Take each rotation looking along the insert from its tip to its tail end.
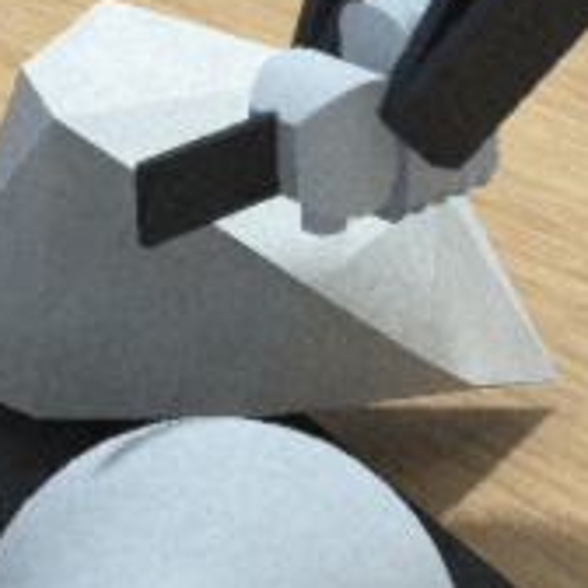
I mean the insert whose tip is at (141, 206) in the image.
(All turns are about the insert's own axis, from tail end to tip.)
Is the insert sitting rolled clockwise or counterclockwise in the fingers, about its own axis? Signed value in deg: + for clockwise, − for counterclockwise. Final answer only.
12
